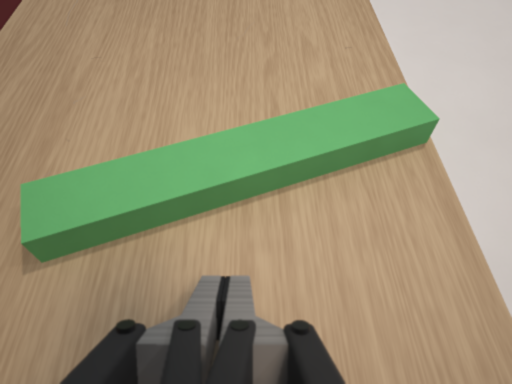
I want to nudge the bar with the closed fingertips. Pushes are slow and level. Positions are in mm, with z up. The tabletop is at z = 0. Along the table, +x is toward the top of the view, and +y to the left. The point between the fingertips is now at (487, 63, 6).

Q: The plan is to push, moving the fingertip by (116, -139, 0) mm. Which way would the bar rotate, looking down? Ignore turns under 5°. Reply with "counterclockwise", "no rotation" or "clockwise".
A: no rotation
